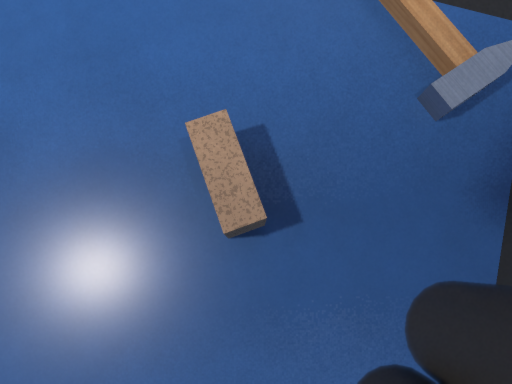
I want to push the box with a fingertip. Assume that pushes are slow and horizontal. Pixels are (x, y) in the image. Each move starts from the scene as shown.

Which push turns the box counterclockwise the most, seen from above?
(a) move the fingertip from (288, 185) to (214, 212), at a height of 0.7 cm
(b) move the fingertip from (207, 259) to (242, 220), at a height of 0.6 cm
(b)

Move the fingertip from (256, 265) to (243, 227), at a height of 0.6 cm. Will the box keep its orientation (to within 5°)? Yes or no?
Yes

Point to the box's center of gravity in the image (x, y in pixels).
(227, 177)

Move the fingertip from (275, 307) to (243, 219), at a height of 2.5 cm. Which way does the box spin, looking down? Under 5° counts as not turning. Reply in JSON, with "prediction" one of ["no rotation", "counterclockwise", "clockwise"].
{"prediction": "no rotation"}

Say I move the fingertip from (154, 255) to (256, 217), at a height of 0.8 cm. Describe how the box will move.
It slides, and turns counterclockwise by about 35° (seen from above).

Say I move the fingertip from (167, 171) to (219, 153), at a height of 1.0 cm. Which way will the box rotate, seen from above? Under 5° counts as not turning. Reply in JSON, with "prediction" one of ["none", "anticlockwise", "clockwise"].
{"prediction": "clockwise"}

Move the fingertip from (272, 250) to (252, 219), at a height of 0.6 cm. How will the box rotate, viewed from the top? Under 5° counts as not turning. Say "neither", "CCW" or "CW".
neither

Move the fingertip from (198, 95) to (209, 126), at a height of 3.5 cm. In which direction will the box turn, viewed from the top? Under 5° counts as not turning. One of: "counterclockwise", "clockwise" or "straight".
straight

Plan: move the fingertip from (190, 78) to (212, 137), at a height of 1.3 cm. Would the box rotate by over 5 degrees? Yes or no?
No
